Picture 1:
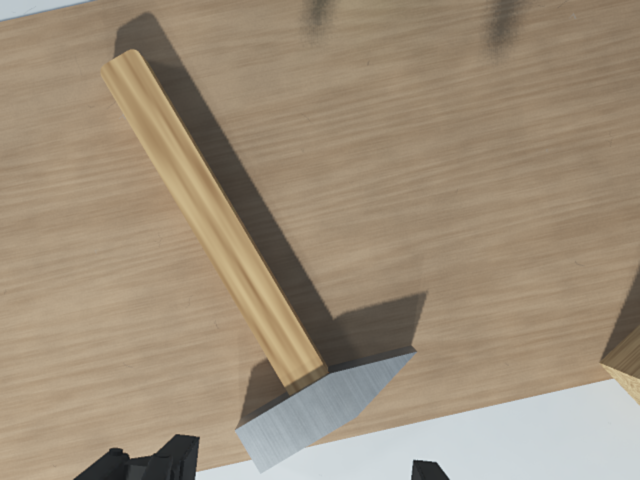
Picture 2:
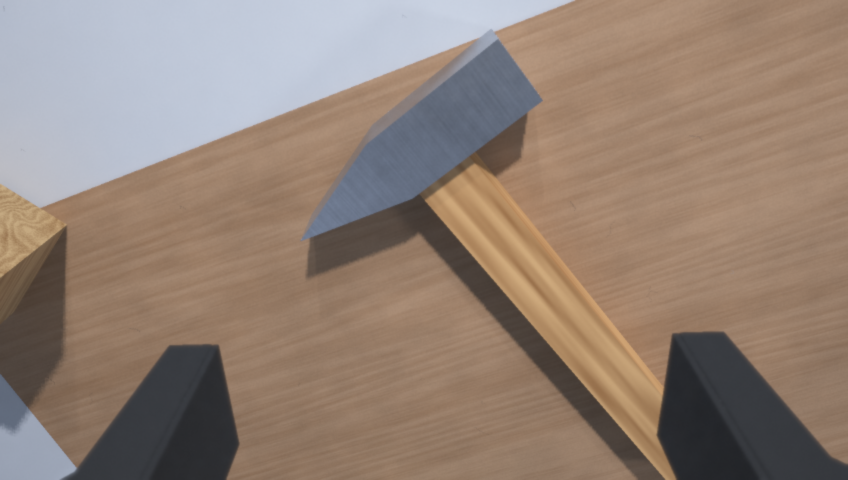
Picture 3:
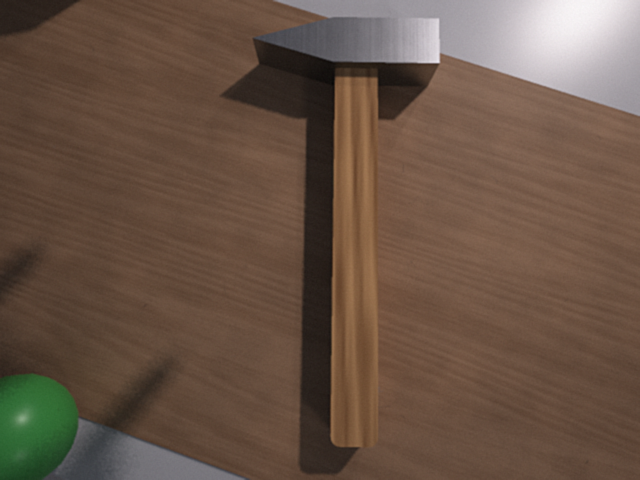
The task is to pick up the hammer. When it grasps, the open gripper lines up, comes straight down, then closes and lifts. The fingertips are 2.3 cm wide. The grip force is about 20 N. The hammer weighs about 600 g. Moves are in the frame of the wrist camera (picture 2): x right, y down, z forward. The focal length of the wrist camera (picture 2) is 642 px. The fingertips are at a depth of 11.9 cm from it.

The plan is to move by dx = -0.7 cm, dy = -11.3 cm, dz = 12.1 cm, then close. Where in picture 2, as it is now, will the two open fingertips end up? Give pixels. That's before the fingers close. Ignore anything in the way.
(309, 15) and (523, 7)

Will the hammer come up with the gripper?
No
